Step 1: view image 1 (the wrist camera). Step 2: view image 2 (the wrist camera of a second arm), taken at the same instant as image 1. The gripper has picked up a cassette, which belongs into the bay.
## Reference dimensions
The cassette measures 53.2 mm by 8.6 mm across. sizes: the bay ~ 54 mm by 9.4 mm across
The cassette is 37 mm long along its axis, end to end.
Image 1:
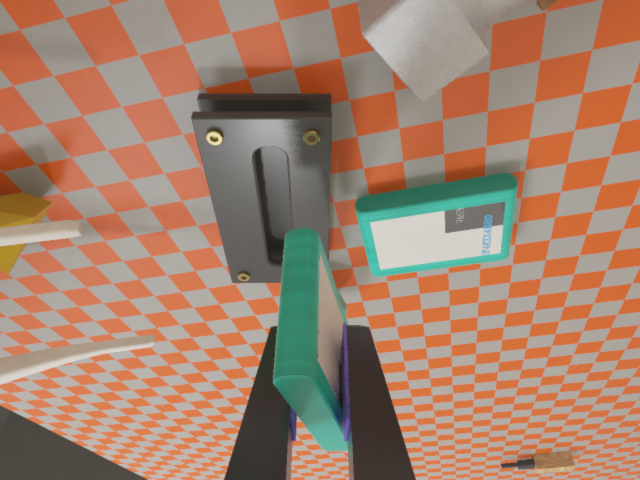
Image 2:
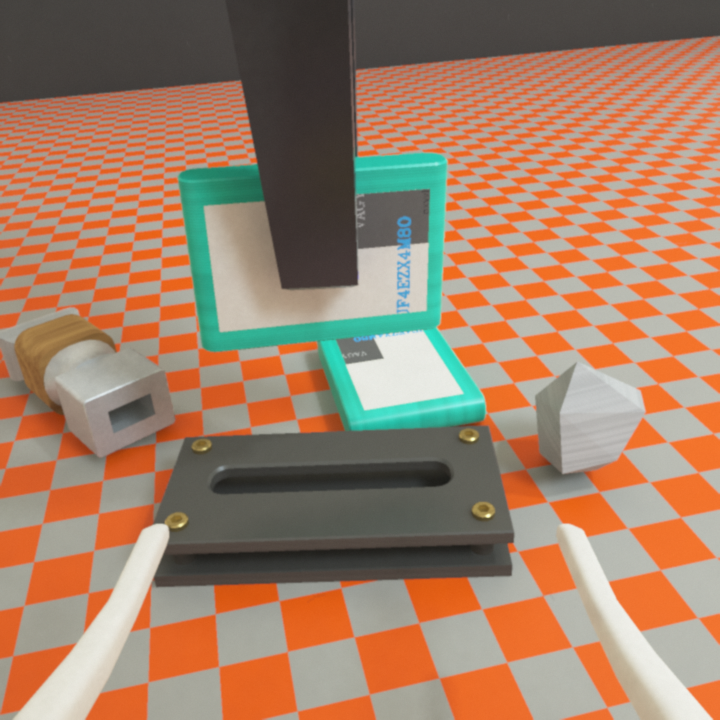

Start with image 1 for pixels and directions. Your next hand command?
Swing the cassette's rear end 2° nearer to the camera, pivoting on its leading end. Roll it 12° clockwise, as seen from its rear end. Move the cassette 14.6 mm to the left and 1.0 mm further from the camera. Then push it straight in.
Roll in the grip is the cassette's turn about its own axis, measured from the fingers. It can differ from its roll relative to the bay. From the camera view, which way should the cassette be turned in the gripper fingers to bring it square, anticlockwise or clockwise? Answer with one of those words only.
clockwise
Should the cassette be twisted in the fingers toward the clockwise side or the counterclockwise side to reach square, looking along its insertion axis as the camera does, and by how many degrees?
the clockwise side, 12 degrees
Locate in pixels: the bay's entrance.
[276, 215]
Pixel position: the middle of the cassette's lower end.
[321, 287]
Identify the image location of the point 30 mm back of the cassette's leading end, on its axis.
[319, 390]
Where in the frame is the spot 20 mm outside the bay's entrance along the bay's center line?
[271, 263]
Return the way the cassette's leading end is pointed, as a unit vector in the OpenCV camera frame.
[0.02, -0.78, 0.63]
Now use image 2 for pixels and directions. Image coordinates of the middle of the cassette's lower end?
[323, 332]
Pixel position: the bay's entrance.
[329, 475]
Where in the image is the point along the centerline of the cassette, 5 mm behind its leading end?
[322, 312]
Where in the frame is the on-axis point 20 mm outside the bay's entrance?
[322, 400]
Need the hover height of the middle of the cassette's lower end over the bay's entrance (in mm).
28.5 mm
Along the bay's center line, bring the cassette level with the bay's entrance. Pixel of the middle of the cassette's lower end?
[332, 437]
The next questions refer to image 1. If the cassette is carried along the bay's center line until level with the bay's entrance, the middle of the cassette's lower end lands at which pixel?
[321, 215]
